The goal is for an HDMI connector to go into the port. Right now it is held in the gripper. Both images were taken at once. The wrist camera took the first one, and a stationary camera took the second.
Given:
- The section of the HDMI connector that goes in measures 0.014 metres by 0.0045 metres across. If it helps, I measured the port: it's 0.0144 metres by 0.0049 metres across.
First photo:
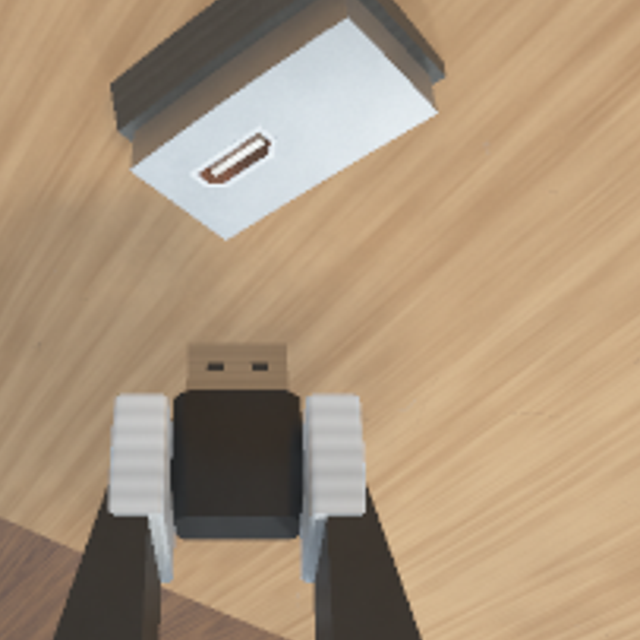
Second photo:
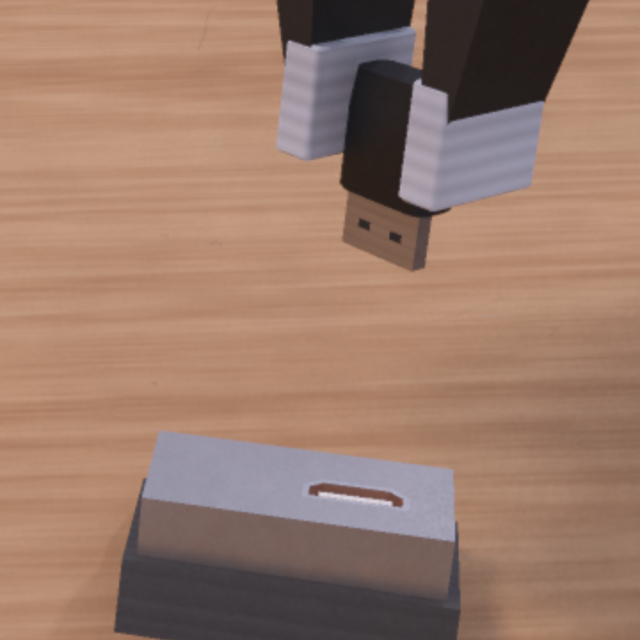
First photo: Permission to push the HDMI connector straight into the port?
No. Turn the HDMI connector 42° counterclockwise, as seen from its tail end. Then guide it straight in.
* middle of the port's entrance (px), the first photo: (236, 161)
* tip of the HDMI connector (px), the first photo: (237, 351)
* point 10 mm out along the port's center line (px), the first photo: (236, 201)
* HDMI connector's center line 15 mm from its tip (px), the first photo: (237, 441)
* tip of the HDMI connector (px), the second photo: (386, 254)
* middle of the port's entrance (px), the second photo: (355, 494)
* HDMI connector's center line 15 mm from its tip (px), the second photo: (399, 160)
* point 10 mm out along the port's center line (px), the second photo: (363, 437)
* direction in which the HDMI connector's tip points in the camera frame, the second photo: [-0.01, 0.92, 0.38]
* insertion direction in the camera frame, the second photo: [-0.01, 0.92, 0.38]
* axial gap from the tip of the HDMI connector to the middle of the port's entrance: 41 mm
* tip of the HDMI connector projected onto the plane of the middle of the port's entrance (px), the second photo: (355, 494)
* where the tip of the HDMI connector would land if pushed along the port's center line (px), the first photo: (237, 160)
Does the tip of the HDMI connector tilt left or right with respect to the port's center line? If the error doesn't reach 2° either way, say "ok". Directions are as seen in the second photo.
ok
